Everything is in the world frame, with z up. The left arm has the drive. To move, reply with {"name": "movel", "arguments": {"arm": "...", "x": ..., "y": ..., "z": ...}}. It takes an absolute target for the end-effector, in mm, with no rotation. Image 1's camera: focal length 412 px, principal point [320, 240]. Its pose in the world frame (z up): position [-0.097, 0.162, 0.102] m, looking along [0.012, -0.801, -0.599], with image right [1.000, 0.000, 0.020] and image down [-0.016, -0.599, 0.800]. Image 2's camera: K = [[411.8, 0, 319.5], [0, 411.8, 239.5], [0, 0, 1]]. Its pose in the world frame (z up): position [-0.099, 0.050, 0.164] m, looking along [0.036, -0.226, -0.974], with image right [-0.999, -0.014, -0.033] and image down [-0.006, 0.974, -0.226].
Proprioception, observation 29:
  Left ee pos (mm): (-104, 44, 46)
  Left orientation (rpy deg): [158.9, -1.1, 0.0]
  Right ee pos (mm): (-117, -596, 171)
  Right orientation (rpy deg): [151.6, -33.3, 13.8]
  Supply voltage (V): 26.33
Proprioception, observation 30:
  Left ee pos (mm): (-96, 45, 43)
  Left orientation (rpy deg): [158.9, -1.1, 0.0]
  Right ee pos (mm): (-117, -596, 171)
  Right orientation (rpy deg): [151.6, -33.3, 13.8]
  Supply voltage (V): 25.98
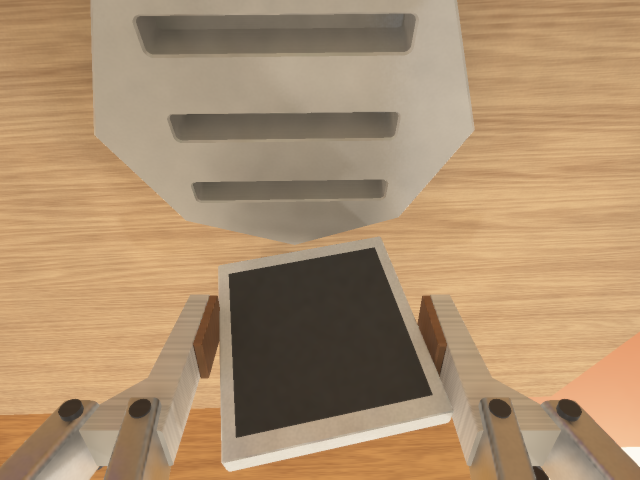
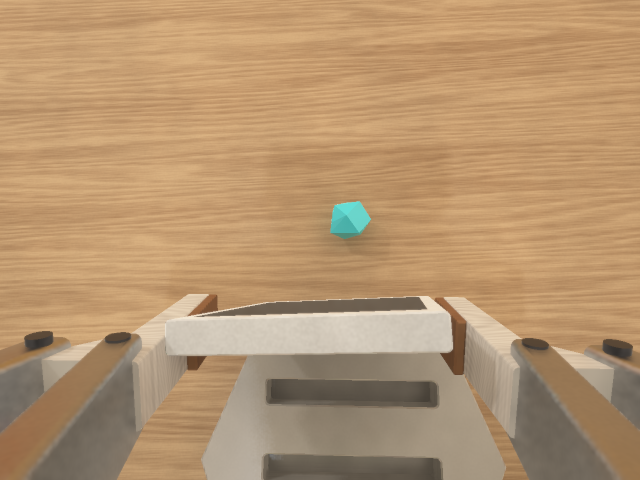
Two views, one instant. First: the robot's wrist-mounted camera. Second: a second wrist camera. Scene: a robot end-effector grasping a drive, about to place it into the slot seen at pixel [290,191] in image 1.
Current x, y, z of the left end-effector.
(-96, 45, 43)

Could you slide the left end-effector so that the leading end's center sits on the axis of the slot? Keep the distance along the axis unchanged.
{"name": "movel", "arguments": {"arm": "left", "x": -99, "y": 73, "z": 43}}

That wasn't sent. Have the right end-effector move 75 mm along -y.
{"name": "movel", "arguments": {"arm": "right", "x": -117, "y": -671, "z": 171}}
